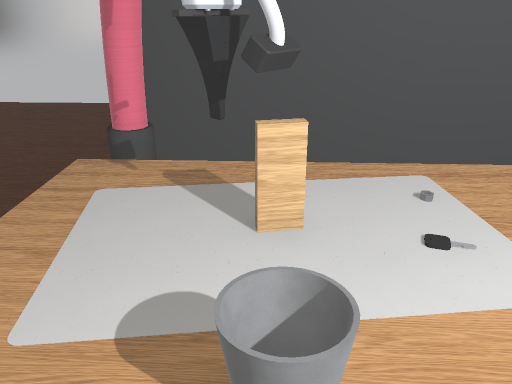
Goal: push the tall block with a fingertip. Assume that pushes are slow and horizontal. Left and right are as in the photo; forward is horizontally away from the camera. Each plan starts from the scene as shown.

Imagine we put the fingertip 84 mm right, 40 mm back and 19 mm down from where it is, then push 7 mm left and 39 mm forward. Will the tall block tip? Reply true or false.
true

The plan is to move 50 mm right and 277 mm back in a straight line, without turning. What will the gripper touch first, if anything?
Nothing
